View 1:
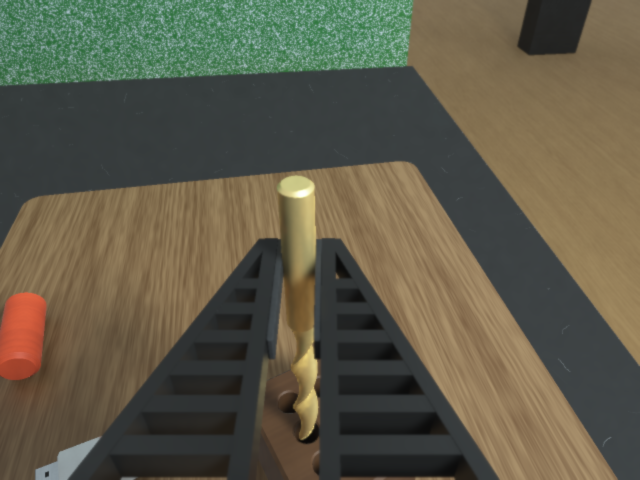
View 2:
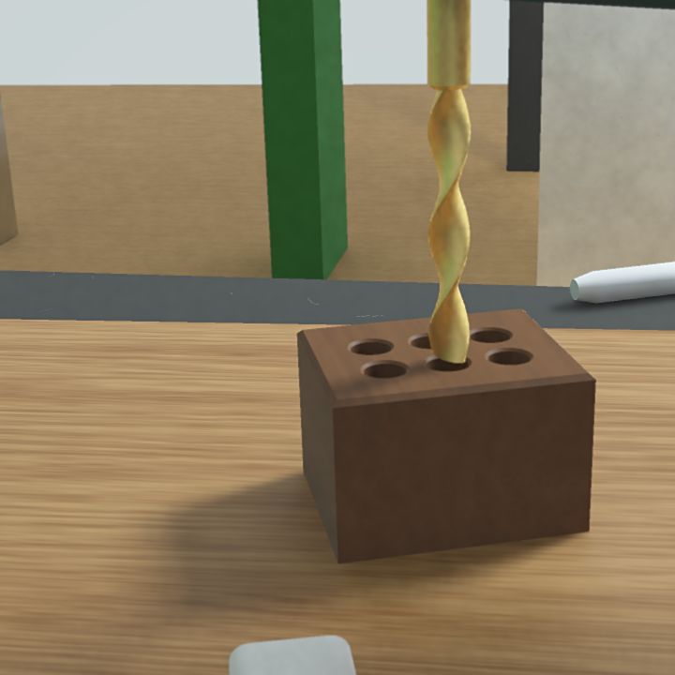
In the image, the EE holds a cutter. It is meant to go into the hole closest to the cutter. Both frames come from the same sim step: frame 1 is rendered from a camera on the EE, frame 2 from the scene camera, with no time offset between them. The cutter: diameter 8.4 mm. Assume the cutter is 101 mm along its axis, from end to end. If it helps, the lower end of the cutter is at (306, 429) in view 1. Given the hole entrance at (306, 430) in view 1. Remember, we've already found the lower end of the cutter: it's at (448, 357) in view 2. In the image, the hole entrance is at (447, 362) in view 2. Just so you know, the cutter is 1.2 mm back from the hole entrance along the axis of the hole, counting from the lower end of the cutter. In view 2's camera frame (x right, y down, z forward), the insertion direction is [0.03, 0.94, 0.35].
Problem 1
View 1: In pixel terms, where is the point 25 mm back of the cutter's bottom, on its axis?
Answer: (304, 387)
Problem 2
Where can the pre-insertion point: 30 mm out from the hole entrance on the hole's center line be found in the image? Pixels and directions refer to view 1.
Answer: (304, 379)
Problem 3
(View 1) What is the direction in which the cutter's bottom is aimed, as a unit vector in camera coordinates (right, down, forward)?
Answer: [0.00, 0.78, 0.63]
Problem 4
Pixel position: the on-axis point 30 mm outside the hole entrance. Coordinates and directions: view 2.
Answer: (447, 222)
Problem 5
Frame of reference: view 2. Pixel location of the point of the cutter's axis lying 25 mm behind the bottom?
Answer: (448, 241)
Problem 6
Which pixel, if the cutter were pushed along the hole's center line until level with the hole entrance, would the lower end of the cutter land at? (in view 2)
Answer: (448, 362)
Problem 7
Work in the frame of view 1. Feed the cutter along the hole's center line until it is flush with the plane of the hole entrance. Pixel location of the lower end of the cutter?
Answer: (306, 431)
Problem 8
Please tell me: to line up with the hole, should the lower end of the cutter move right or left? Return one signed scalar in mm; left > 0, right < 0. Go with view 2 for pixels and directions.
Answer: 0.3
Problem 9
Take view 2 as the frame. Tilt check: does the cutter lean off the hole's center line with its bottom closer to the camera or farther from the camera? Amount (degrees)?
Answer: 0.0°
